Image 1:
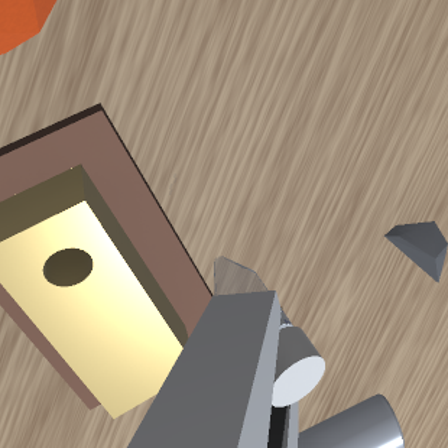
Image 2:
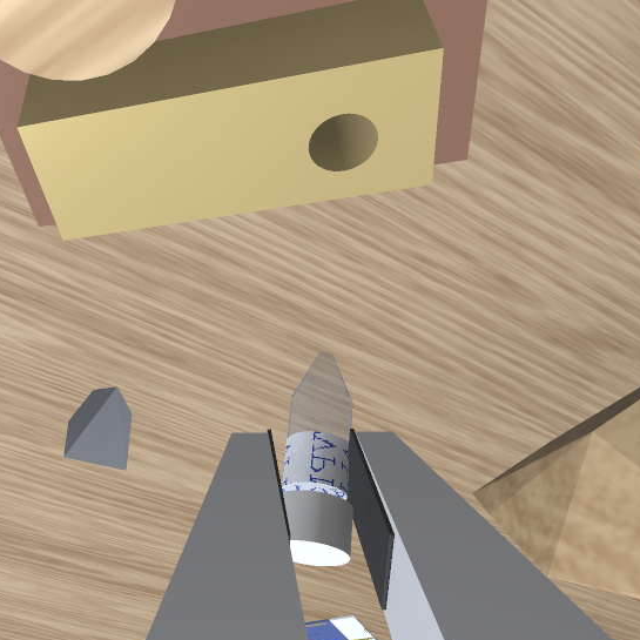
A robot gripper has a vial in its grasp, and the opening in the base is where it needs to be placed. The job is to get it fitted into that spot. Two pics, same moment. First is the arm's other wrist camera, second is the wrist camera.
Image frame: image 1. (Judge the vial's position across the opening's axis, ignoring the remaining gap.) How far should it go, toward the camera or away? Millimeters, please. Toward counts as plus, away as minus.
-3 mm

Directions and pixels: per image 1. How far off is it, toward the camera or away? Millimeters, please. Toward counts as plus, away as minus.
+3 mm

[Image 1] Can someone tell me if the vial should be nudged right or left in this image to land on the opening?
It should be nudged left.

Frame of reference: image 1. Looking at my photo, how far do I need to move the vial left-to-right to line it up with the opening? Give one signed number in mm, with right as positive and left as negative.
-33 mm

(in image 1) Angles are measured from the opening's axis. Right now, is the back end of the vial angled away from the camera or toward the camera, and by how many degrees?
Away from the camera, 9 degrees

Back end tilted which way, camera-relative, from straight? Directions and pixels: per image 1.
Away from the camera.

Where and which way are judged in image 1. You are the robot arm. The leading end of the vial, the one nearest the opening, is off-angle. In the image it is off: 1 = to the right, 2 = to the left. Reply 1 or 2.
2

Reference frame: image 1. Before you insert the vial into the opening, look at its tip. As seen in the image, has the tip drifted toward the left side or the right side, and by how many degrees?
The left side, 10 degrees
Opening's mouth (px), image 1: (68, 267)
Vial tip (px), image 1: (219, 260)
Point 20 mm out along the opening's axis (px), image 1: (71, 322)
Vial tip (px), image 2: (325, 355)
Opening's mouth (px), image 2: (343, 143)
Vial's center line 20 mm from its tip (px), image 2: (317, 454)
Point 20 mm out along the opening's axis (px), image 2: (361, 223)
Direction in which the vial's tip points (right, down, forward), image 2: [0.20, -0.85, 0.49]
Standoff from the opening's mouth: 18 mm
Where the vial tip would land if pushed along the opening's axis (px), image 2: (314, 286)
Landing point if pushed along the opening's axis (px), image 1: (203, 220)
